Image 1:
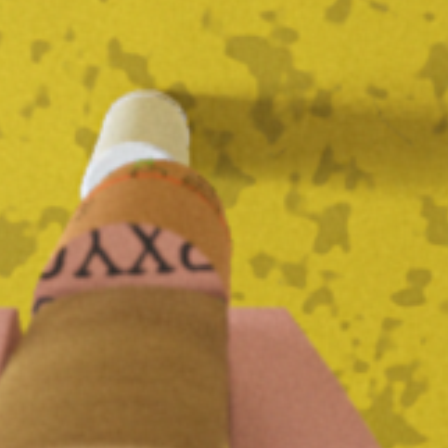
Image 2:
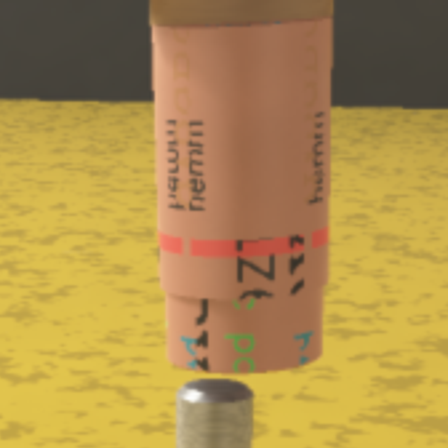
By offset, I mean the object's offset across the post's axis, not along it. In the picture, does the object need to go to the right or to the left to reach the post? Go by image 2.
It needs to go to the left.

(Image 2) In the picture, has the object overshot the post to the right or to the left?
It has overshot to the right.

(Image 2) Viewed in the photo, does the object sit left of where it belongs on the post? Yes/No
No

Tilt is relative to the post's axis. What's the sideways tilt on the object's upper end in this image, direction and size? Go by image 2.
Left, 2°

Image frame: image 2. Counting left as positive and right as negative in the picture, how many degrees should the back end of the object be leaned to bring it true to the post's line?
-2°

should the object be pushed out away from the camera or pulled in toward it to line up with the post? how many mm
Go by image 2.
pulled in toward the camera, 0.8 mm

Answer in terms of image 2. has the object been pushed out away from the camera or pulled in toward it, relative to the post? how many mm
pushed out away from the camera, 0.8 mm

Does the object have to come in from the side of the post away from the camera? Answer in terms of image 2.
Yes
